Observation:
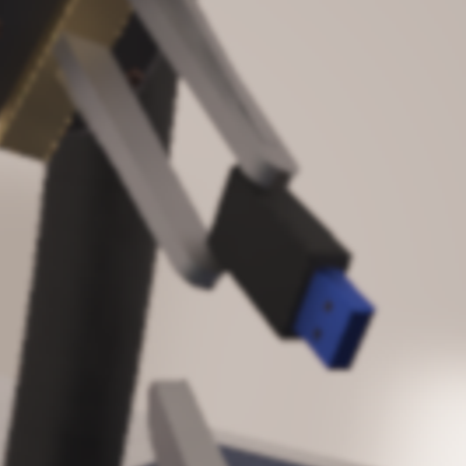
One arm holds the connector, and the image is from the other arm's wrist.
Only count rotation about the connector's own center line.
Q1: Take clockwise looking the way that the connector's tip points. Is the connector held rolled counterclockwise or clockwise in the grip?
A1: clockwise

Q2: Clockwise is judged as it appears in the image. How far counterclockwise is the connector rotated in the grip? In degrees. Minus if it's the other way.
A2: +14.0
